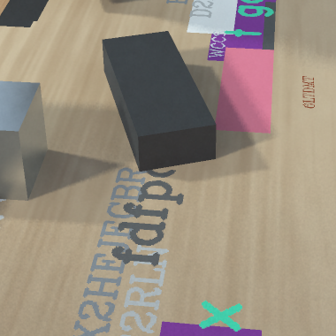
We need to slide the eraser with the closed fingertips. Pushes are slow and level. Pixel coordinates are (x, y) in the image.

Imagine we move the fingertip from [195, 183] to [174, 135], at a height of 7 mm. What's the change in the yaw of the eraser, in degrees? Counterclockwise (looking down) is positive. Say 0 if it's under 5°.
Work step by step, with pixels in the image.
In the image, it goes mostly up.
The center of mass is at [155, 95].
The push's line passes through the center of mass.
Pushing up, through the center of mass, slides it with almost no turn.
Answer: 0
